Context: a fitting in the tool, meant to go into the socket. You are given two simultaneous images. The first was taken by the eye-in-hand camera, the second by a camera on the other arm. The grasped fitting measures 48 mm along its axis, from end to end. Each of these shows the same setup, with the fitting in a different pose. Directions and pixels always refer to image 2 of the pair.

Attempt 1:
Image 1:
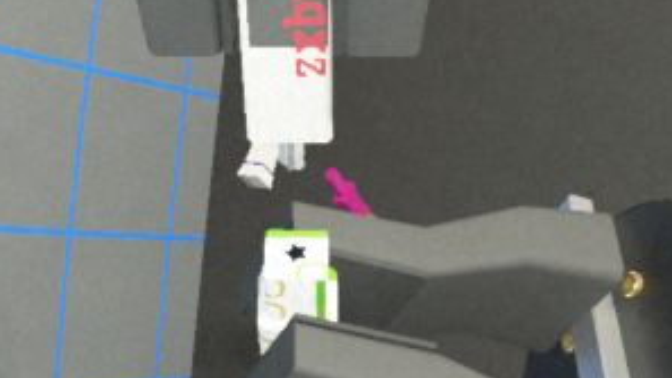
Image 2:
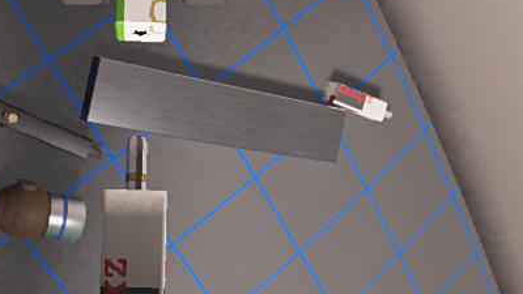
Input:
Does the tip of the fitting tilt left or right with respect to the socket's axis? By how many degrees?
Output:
0°
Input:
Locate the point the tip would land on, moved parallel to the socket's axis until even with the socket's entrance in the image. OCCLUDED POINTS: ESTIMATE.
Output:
(140, 33)

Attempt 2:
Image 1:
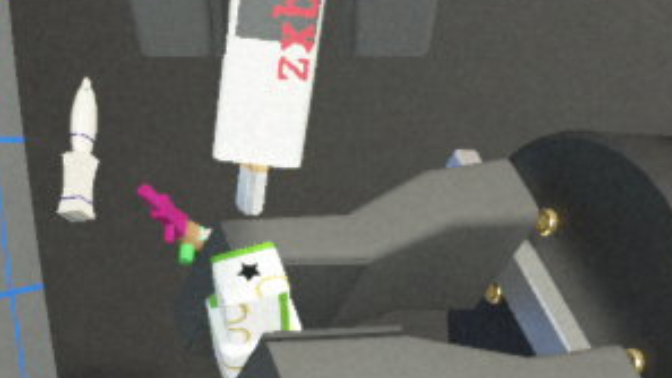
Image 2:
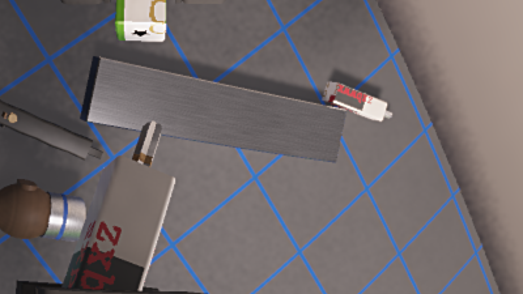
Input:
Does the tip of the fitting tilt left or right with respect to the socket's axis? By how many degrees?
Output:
15° right
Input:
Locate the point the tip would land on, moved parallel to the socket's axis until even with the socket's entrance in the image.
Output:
(157, 33)
